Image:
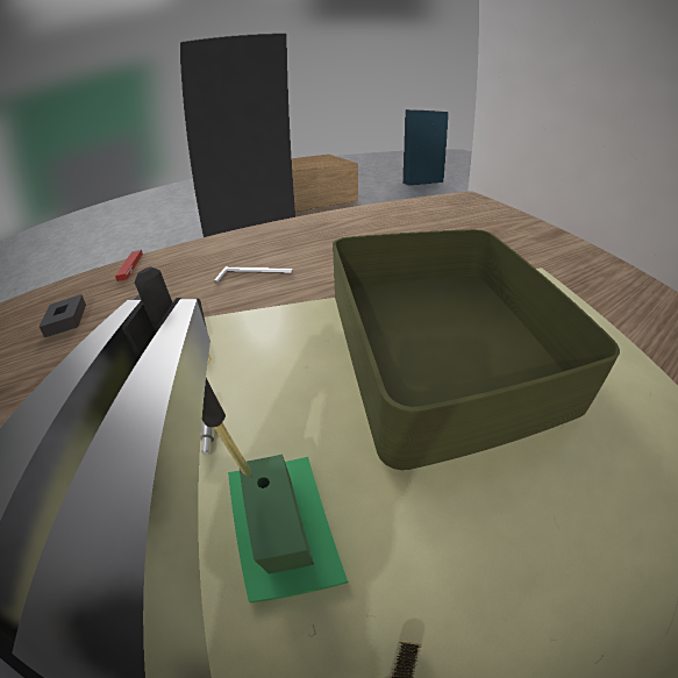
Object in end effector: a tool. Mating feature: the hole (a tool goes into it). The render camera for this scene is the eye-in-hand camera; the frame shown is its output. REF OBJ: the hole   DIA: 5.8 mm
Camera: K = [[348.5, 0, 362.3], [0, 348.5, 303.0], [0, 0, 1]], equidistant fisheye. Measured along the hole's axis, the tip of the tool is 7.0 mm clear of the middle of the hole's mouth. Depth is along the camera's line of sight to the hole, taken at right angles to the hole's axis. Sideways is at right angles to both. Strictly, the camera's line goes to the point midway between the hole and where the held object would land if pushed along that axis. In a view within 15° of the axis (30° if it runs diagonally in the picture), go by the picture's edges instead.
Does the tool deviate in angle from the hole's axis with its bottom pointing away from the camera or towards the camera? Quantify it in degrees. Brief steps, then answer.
If it were straight, the tool would be seen about 32° from end-on
It's seen about 42° from end-on
Its upper end leans 42 - 32 = 10° away from the camera, so its bottom points towards the camera
Answer: 10 degrees towards

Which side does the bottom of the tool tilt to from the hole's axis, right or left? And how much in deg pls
4 degrees right
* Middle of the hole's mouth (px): (263, 482)
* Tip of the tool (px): (251, 477)
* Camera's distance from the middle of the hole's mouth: 16.4 cm
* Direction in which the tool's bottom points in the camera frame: [0.16, 0.87, 0.46]
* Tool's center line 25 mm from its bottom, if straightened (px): (235, 446)
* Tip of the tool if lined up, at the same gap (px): (259, 475)
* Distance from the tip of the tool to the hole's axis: 3.9 mm
